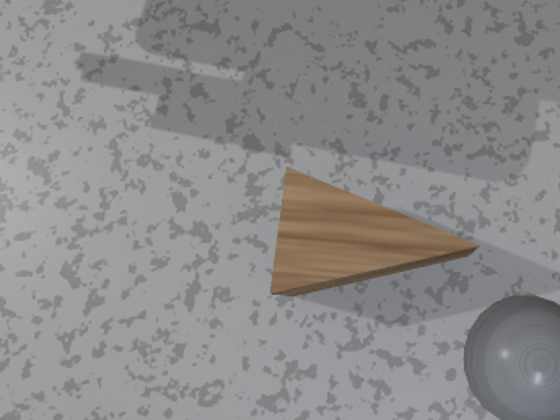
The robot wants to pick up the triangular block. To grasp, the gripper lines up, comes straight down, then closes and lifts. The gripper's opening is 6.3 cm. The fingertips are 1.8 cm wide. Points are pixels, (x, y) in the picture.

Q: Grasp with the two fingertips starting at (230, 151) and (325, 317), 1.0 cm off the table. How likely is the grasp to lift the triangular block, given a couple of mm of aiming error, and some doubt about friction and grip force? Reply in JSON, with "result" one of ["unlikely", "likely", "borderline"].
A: {"result": "borderline"}
